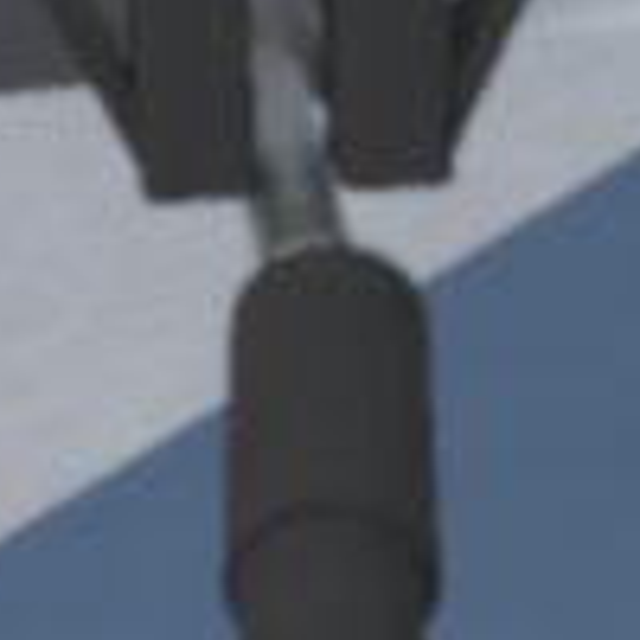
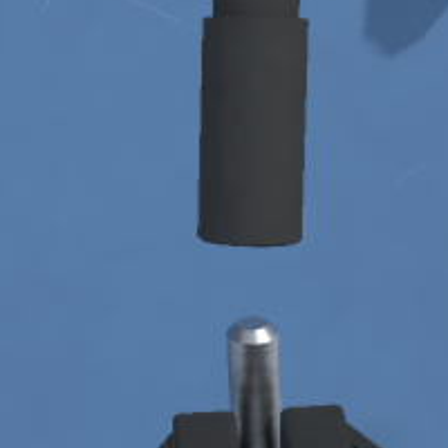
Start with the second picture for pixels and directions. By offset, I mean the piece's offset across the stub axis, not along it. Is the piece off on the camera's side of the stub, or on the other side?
the camera's side

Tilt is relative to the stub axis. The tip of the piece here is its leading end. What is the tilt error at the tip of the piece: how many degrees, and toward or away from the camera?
14° toward the camera

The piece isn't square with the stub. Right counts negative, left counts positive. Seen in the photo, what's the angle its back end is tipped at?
-4°
